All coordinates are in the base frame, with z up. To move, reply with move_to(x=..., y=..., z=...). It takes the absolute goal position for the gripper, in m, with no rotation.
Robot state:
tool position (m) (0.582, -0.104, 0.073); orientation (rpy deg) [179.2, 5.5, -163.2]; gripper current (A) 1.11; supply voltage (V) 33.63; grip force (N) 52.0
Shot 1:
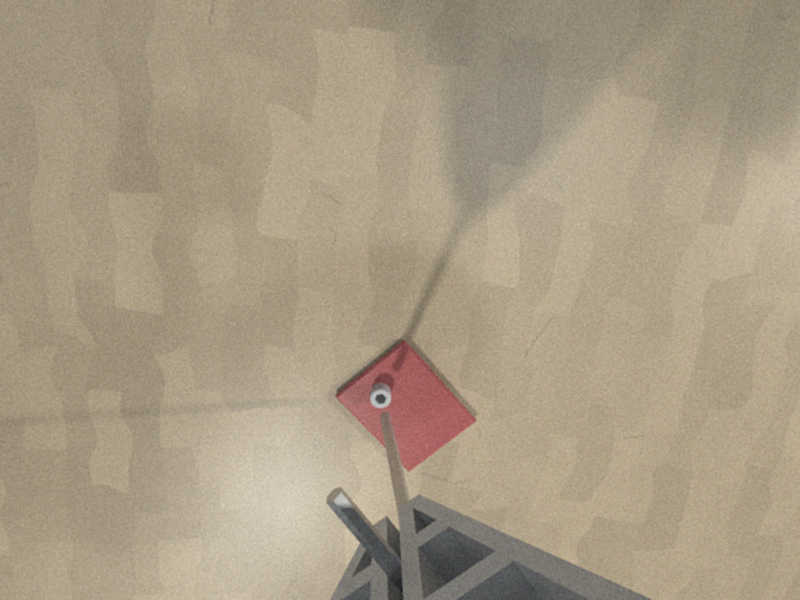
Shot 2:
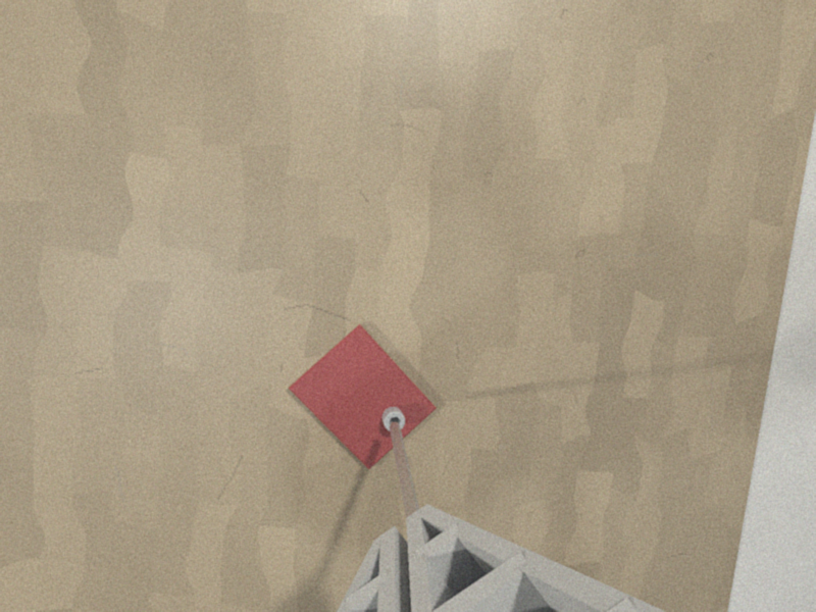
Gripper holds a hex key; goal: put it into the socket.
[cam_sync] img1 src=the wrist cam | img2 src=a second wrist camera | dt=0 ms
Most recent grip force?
52.0 N
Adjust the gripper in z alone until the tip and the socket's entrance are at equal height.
move_to(x=0.582, y=-0.104, z=0.065)
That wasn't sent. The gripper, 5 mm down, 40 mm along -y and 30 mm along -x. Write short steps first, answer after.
Now at (0.582, -0.104, 0.073)
Move by (-0.030, -0.040, -0.005)
x: 0.582 - 0.030 = 0.552
y: -0.104 - 0.040 = -0.144
z: 0.073 - 0.005 = 0.068
So: move_to(x=0.552, y=-0.144, z=0.068)
